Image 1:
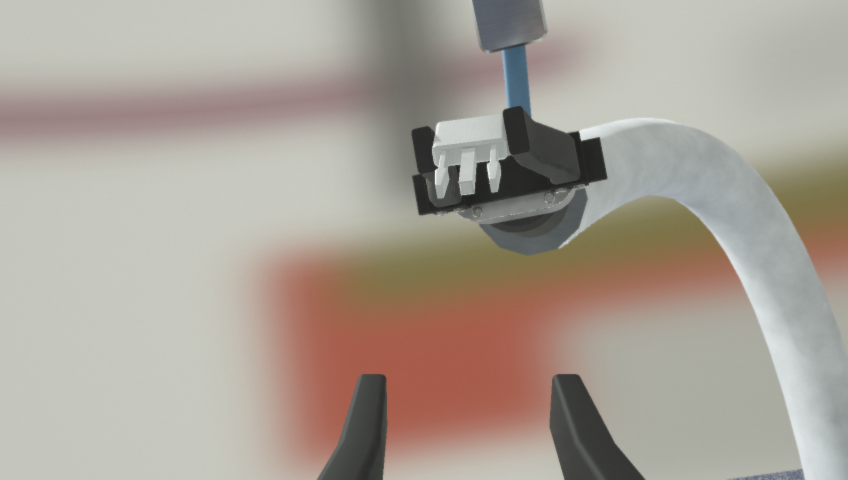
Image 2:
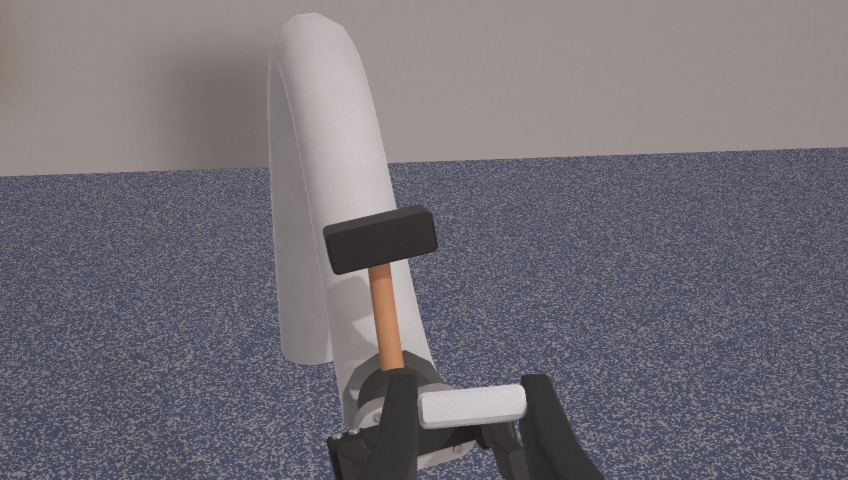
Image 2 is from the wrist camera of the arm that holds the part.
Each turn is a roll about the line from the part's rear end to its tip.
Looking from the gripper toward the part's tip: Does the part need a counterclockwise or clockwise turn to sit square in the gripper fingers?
clockwise
